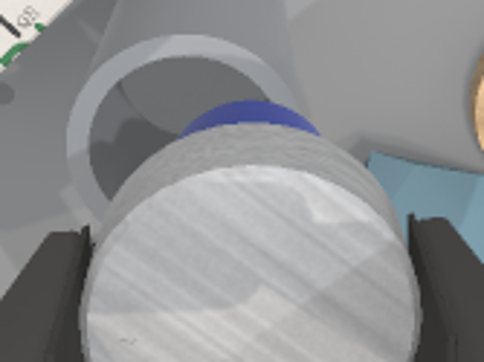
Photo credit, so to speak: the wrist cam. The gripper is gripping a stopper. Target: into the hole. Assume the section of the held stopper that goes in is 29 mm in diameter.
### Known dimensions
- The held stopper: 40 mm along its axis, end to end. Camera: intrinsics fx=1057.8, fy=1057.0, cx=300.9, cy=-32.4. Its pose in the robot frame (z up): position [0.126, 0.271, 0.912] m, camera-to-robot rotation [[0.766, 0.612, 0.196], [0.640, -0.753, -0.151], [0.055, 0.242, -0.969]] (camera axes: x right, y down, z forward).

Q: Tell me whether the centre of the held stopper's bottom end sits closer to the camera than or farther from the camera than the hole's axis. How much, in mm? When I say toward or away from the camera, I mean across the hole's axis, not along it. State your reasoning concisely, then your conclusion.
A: Leading end at (250, 179), hole at (186, 147)
Gap along the axis ≈ 0.2 mm
Pushed straight in, it lands at (250, 178)
Its miss has a component of 28.6 px farther from the camera
Scale that way ≈ 5.99 px/mm
Offset = 28.6 / 5.99 = 4.8 mm
=> farther, 4.8 mm
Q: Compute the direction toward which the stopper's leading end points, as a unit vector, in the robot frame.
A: [0.00, 0.00, -1.00]
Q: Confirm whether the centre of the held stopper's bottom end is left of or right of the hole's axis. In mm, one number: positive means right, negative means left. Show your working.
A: Leading end at (250, 179), hole at (186, 147)
Gap along the axis ≈ 0.2 mm
Pushed straight in, it lands at (250, 178)
Its miss has a component of 65.1 px right
Scale that way ≈ 6.49 px/mm
Offset = 65.1 / 6.49 = 10.0 mm
=> +10.0
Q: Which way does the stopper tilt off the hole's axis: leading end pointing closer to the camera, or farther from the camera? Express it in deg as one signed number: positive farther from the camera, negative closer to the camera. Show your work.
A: If it were straight, the stopper would be seen about 25° from end-on
It's seen about 25° from end-on
Its back end leans 25 - 25 = 0°
=> 0
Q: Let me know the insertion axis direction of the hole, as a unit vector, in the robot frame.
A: [0.00, 0.00, -1.00]
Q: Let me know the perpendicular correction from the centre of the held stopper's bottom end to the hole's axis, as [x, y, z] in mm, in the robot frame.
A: [-10.9, -2.1, 0.0]
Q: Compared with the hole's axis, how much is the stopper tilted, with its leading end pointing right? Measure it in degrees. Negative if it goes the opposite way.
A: 0
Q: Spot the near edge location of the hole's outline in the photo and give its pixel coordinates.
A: (190, 56)
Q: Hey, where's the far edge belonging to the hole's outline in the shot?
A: (182, 235)
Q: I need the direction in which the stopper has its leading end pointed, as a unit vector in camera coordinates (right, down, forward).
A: [-0.05, -0.24, 0.97]
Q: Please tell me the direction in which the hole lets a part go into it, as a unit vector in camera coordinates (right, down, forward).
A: [-0.06, -0.24, 0.97]
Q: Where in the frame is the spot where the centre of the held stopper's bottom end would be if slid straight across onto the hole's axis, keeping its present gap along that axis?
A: (186, 148)
